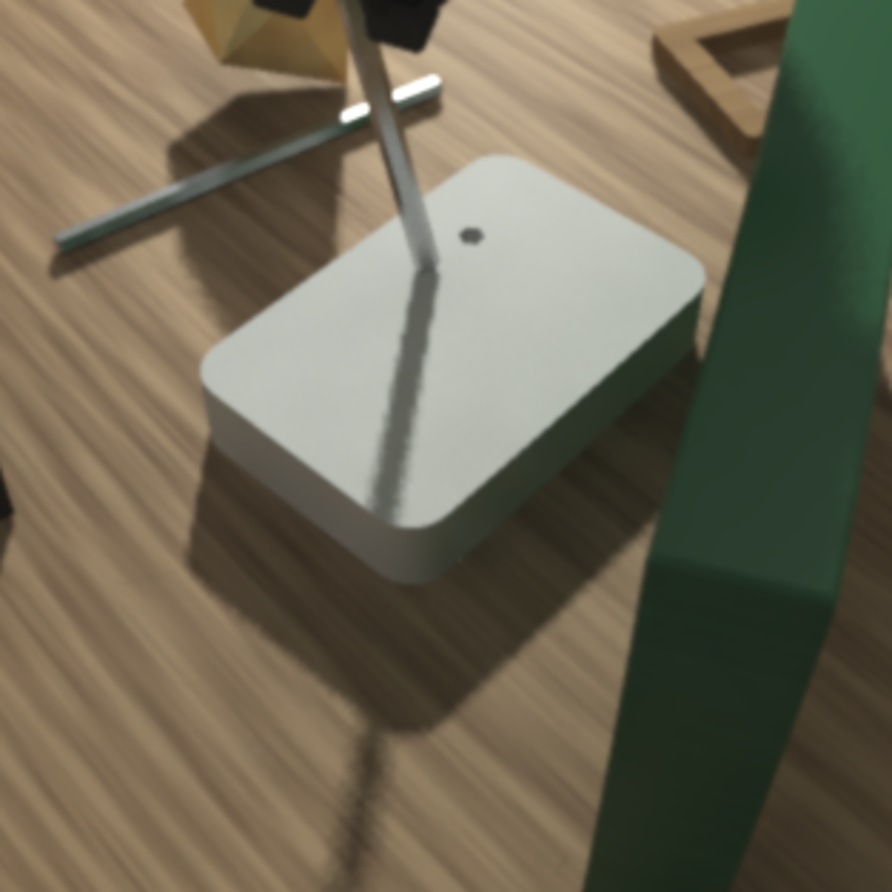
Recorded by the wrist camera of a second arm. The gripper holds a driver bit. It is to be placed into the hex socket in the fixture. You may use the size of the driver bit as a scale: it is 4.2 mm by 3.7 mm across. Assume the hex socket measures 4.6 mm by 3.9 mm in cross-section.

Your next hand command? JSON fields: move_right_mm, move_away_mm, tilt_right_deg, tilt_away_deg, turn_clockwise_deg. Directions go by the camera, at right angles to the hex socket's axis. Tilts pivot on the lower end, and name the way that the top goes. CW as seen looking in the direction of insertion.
{"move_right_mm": 7.1, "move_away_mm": 7.6, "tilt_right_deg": 11, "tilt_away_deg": 2, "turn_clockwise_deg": 24}
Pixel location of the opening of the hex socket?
(471, 235)
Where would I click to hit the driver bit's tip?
(427, 265)
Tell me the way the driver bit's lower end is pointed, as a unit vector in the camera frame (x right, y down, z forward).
[0.23, 0.68, 0.70]
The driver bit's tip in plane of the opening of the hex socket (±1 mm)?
yes
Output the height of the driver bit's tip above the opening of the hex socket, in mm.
0.5 mm
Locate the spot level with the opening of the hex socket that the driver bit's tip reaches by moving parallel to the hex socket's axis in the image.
(427, 267)
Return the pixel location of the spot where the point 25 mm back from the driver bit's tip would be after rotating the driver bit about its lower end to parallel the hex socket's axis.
(426, 143)
